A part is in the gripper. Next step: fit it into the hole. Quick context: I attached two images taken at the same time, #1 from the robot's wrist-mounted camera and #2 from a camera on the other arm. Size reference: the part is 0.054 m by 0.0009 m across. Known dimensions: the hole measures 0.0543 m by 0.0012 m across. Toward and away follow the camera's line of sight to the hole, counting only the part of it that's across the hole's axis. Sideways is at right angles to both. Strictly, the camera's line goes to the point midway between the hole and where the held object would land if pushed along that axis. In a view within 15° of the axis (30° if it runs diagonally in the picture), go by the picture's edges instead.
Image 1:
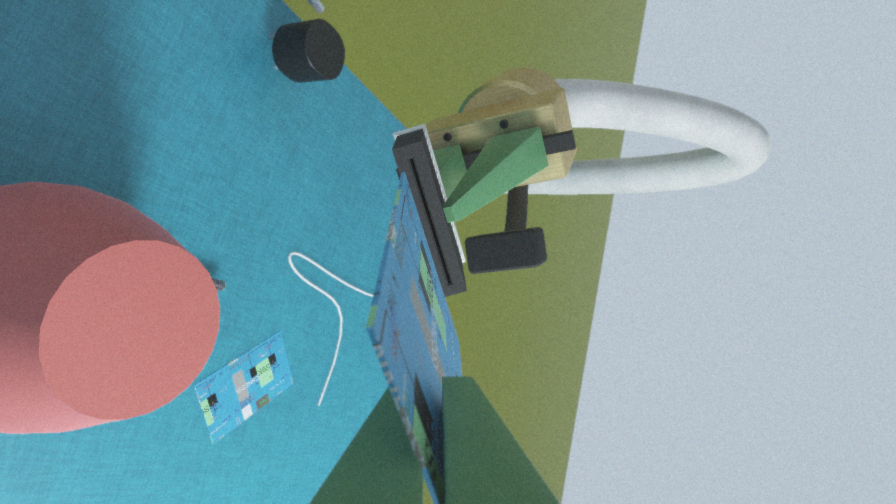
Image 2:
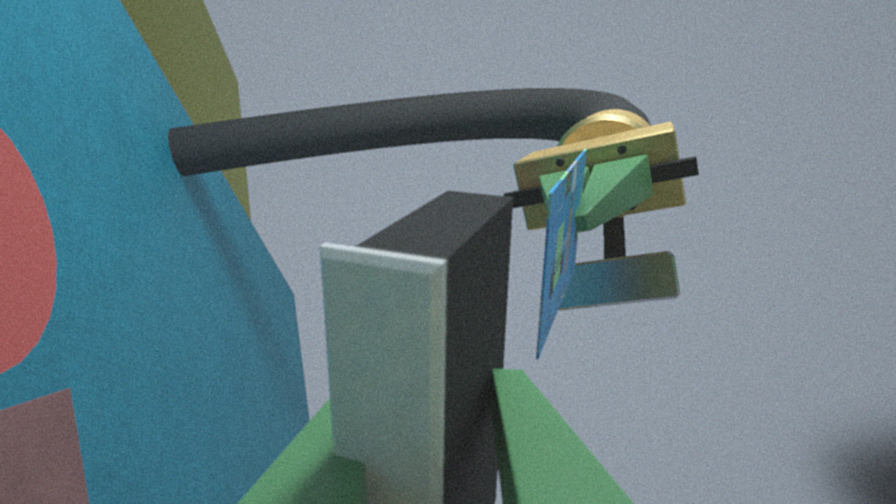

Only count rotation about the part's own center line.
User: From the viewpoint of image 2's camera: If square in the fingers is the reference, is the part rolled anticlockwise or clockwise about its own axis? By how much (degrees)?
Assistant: clockwise, 16.3°

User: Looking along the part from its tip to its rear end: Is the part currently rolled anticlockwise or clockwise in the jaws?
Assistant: clockwise

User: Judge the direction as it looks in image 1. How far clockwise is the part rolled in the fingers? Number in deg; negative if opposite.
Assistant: -16.3

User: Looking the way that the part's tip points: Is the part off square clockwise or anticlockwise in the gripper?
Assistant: anticlockwise
